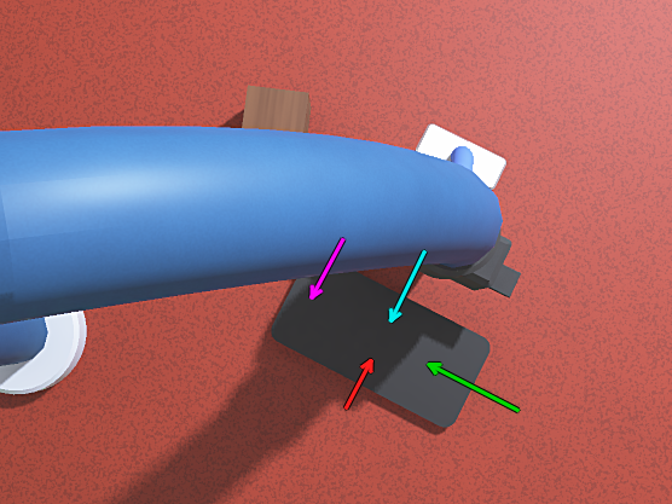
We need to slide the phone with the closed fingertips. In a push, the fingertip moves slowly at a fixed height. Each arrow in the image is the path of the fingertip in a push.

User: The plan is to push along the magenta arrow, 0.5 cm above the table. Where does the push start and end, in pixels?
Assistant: From [342, 239] to [311, 297]

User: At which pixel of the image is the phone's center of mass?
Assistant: [380, 339]

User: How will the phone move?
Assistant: It slides, and turns counterclockwise by about 20° (seen from above).
